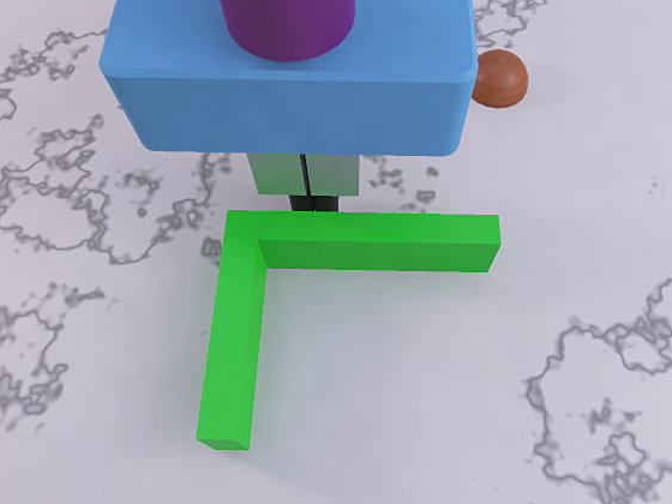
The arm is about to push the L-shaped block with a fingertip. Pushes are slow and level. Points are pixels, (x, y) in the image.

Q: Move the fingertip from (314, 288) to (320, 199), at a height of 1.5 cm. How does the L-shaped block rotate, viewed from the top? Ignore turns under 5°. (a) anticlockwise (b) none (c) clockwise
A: b
